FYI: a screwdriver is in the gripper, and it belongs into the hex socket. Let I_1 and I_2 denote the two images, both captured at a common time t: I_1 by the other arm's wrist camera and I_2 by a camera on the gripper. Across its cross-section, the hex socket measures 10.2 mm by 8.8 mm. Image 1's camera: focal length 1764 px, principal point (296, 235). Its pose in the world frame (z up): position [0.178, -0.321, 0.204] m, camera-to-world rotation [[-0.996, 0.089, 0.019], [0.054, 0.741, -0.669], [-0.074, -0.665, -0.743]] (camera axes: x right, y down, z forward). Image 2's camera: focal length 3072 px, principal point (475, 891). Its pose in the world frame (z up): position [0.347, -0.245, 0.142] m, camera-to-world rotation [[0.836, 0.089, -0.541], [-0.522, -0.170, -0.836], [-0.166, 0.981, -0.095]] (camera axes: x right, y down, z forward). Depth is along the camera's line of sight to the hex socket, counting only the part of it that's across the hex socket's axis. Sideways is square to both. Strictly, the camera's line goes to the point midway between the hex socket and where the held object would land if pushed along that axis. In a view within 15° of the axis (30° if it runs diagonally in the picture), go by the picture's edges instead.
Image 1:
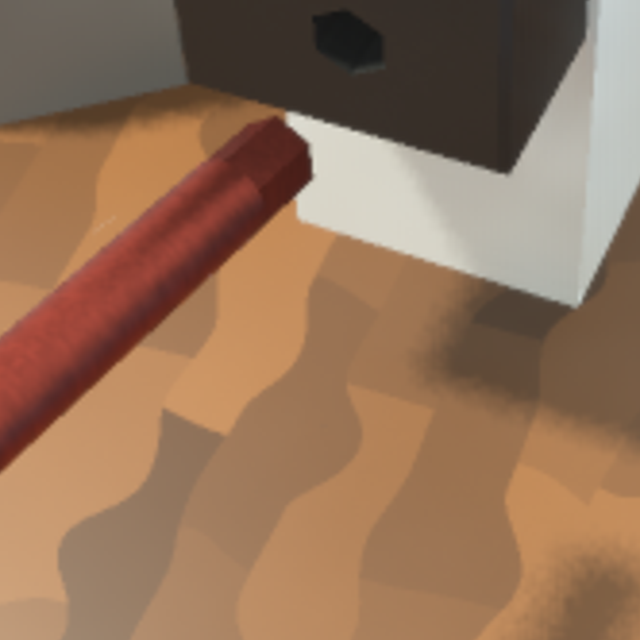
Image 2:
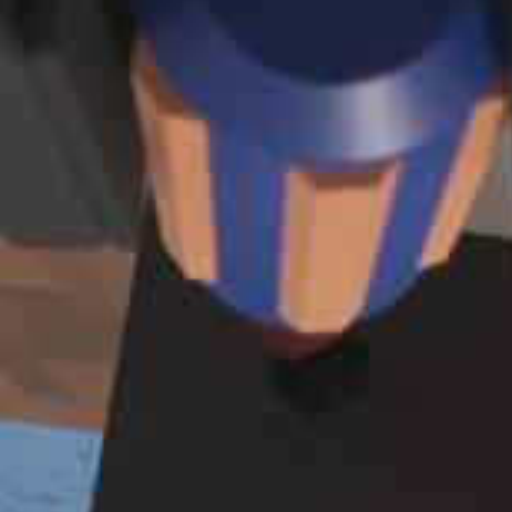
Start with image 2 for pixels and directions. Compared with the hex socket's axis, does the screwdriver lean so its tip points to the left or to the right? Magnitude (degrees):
3° left

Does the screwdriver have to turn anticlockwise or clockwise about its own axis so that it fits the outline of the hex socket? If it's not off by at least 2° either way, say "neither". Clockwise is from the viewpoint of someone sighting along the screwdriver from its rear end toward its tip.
clockwise

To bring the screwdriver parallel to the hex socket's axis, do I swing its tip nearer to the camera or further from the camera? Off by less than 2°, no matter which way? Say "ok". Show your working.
Tip at (294, 309)
50 mm back along its center line: (303, 216)
If it were straight, that would be at (222, 108)
The difference has a component of 124.6 px nearer to the camera
At about 13.32 px/mm, that's 124.6 / 13.32 = 9.4 mm
Its rear end leans asin(9.4 / 50) = 11° that way, so its tip points further from the camera
Final answer: nearer

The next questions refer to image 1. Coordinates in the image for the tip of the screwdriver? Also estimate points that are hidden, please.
(283, 148)

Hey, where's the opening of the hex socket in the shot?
(348, 42)

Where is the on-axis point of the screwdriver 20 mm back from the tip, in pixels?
(170, 250)

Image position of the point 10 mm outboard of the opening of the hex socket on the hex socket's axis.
(310, 99)

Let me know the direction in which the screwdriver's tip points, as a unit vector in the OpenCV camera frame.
[0.57, -0.55, 0.61]

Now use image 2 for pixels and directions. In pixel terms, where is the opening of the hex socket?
(320, 367)

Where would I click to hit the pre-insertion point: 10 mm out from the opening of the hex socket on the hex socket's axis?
(310, 337)

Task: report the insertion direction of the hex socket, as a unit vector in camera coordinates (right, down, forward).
[0.05, 0.10, 0.99]

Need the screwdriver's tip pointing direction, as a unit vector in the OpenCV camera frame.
[-0.07, -0.05, 1.00]

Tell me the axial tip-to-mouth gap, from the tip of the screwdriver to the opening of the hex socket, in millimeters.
18.0

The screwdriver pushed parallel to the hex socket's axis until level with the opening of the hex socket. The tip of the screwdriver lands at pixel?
(313, 365)

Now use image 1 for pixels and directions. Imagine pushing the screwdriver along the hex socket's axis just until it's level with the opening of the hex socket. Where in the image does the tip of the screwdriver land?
(354, 44)
